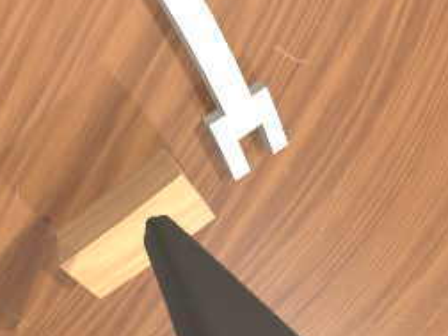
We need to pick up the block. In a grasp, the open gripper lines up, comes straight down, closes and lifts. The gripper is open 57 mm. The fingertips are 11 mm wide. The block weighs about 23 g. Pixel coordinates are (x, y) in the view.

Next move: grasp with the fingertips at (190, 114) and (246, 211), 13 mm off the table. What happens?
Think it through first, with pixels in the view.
Way in: clear.
Between the pads: nothing. They close 8 mm to the side of it.
Answer: The fingers miss it, and close on air.
